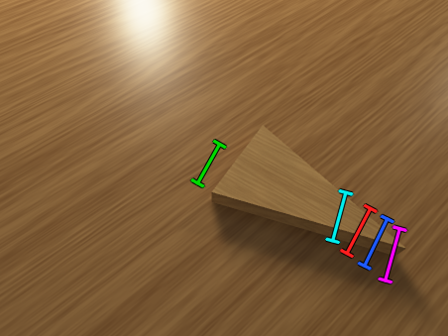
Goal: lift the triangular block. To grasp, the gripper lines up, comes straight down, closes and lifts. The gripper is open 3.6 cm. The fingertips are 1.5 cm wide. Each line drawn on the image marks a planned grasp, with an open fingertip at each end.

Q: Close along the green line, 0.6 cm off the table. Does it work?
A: No.
